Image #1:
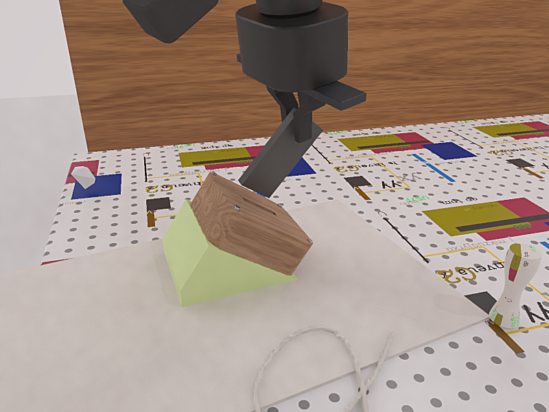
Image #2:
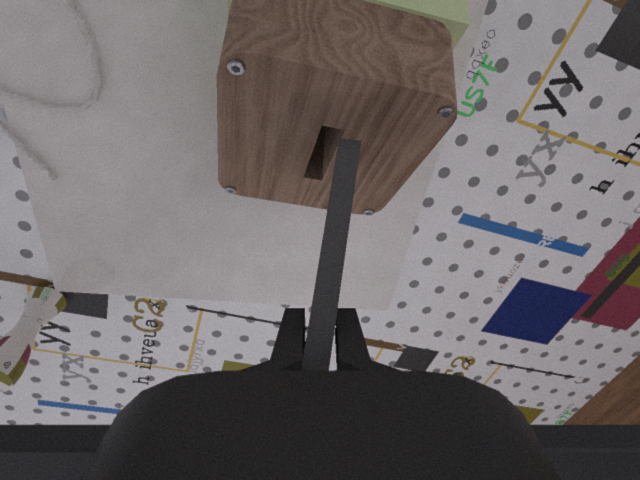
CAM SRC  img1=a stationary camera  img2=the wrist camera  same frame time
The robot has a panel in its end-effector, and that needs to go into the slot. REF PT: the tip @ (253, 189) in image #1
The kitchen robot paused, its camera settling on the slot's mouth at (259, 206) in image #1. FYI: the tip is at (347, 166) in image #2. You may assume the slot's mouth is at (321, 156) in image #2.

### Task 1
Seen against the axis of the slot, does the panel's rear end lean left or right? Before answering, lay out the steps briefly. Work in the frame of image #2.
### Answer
Tip at (347, 166)
50 mm back along its center line: (325, 308)
If it were straight, that would be at (341, 308)
The difference has a component of 15.4 px left
At about 3.3 px/mm, that's 15.4 / 3.3 = 4.7 mm
Its rear end leans asin(4.7 / 50) = 5° that way, so its tip points right
Answer: left
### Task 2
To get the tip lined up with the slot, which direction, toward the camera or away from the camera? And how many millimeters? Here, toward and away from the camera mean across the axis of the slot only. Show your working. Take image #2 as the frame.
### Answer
Image #2: tip at (347, 166), slot at (321, 156)
Image #1: tip at (253, 189), slot at (259, 206)
Let g be the gap along the axis, d the offset away from image #2's camera, and s the offset to the right in image #2
s ≈ 9.3 mm
In image #2 it looks 3.0 mm out along the axis: 0.82 g + 0.57 d - 0.02 s = 3.0
In image #1 it looks -11.3 mm across the axis (right is positive): 0.72 d - 0.7 s = -11.3
Solving: g = 8.5 mm, d = -6.7 mm
Answer: 6.7 mm away
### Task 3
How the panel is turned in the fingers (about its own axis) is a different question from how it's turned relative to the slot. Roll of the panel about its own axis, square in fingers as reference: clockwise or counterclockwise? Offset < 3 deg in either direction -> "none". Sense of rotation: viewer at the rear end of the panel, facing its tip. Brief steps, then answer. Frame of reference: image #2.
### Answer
Across its tip, its midline runs from (337, 165) to (357, 168)
Square in the fingers, that would run from (337, 165) to (357, 168)
So it's rolled about 0°
Answer: none
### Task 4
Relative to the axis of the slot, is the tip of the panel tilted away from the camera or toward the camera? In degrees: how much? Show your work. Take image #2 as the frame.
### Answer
If it were straight, the panel would be seen about 57° from end-on
It's seen about 59° from end-on
Its rear end leans 59 - 57 = 2° away from the camera, so its tip points toward the camera
Answer: 2 deg toward
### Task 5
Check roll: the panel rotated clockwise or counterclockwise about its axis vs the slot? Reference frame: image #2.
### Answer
counterclockwise
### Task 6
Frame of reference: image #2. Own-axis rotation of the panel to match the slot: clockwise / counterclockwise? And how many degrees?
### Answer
13 deg clockwise
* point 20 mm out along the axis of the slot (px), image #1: (273, 185)
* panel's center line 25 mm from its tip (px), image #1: (272, 165)
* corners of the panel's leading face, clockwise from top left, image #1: (237, 180), (265, 193), (269, 198), (241, 185)
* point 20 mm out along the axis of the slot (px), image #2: (318, 203)
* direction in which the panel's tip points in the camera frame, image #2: [0.15, -0.93, 0.33]
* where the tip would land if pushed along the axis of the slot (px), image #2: (348, 146)
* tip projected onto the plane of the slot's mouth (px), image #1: (248, 198)
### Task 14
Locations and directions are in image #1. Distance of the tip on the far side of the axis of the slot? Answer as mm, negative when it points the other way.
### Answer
+2.1
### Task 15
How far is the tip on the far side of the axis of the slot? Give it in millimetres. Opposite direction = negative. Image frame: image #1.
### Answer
+2.1
